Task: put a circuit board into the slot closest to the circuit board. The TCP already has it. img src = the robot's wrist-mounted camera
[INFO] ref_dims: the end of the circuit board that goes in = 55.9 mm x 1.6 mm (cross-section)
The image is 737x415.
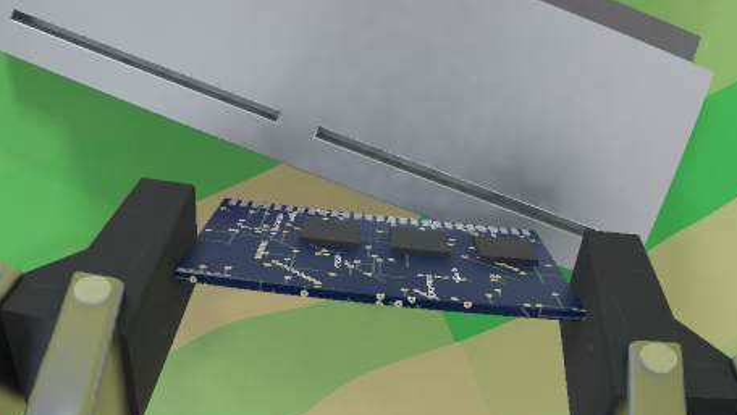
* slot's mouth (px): (461, 186)
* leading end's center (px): (380, 219)
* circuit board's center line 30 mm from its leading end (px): (381, 276)
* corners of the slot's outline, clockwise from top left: (320, 126), (601, 232), (596, 242), (316, 137)
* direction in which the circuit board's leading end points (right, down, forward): [0.06, -0.13, 0.99]
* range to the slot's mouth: 15.3 cm
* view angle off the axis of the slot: 12°
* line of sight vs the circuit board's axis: 16°
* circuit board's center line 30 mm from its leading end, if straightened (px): (371, 270)
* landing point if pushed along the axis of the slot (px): (381, 212)
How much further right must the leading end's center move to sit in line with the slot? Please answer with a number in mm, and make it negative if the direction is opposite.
15
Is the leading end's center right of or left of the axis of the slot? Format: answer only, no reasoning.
left
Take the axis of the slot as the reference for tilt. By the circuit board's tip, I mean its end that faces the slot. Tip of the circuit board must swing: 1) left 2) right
2
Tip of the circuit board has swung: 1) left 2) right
1
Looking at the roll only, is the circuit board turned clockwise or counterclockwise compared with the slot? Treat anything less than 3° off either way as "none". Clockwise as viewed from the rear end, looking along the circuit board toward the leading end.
counterclockwise
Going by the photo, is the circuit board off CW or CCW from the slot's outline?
It's off 14° CCW.
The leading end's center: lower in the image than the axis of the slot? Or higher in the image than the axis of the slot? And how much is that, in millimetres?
lower, 5 mm
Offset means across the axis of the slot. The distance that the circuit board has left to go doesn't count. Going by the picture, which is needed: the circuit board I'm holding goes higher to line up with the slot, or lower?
higher
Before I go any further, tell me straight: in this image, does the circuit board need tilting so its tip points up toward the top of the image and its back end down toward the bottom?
No
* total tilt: 3°
